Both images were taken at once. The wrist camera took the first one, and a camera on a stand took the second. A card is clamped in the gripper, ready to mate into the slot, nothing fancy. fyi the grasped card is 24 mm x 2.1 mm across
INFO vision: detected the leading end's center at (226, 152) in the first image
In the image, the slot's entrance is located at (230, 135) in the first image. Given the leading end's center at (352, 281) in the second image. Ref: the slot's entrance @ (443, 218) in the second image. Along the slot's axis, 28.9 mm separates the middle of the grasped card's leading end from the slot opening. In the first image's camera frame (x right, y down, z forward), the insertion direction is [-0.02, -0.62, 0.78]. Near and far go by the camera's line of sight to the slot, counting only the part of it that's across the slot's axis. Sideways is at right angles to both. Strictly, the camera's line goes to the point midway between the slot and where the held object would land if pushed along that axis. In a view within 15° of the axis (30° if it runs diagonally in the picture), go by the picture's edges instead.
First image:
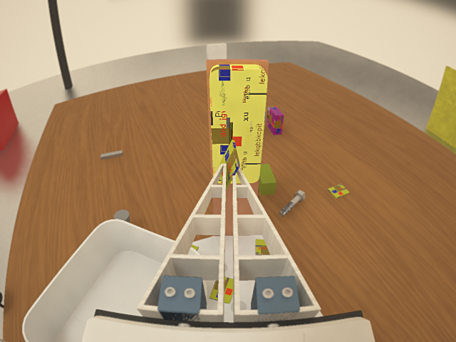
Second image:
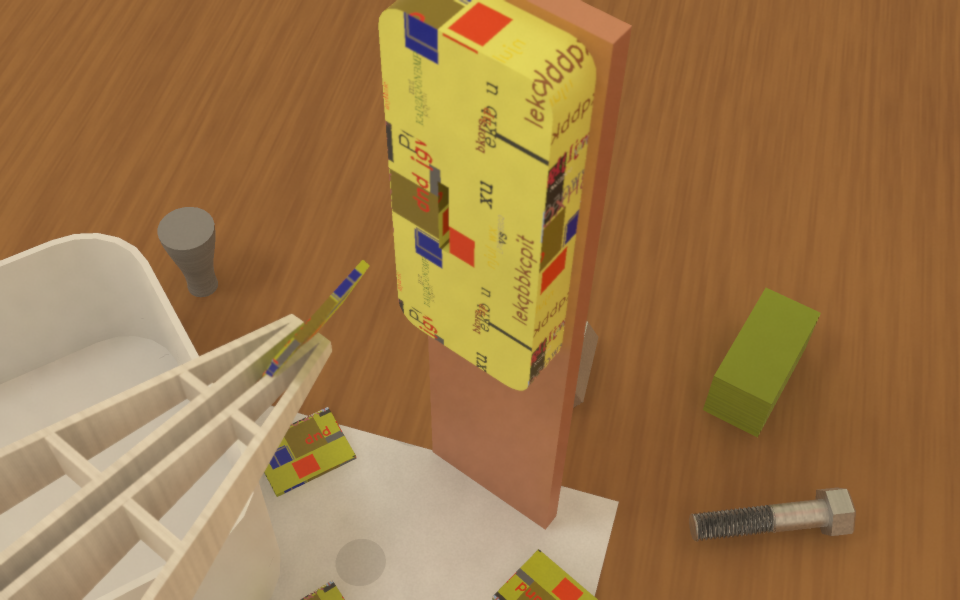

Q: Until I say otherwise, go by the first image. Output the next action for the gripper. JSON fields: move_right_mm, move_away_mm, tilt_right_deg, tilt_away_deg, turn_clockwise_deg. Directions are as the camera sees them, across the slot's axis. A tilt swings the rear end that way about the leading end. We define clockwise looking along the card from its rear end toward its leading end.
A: {"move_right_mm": 4.1, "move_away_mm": 1.5, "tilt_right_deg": -4, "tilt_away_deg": -1, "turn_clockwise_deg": -24}
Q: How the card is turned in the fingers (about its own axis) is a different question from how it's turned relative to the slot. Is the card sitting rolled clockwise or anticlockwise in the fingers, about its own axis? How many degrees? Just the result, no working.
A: clockwise, 24 deg
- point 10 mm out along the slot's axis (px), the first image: (231, 141)
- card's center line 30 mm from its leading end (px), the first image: (230, 177)
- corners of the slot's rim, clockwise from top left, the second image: (437, 180), (448, 187), (449, 254), (439, 247)
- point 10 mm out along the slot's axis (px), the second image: (418, 243)
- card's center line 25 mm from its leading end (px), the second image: (285, 357)
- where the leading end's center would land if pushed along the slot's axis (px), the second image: (430, 207)
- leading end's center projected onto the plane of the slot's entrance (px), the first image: (226, 133)
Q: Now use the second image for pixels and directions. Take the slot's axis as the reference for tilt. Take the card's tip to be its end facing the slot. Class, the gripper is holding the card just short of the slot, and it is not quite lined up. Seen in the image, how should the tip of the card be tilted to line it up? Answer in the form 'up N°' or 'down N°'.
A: down 4°
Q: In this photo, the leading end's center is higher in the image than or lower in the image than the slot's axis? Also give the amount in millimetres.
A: higher, 4 mm
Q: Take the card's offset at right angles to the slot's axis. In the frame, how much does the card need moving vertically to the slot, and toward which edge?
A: 4 mm, toward the bottom edge
